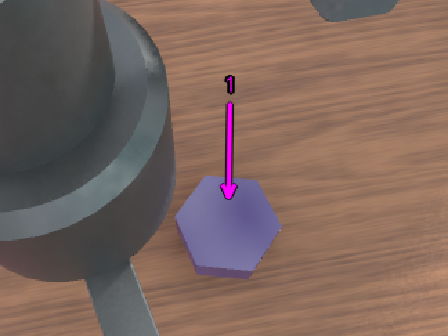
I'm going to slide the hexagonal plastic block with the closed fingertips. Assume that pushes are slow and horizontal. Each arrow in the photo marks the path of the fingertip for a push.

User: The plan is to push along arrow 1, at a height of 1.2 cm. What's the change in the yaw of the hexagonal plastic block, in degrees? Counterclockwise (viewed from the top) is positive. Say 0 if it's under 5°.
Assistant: 0

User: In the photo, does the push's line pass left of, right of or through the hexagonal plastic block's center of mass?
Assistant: Through it

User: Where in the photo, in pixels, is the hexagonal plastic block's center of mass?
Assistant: [226, 227]

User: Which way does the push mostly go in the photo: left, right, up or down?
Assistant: down

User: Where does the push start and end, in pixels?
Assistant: From [229, 104] to [228, 196]
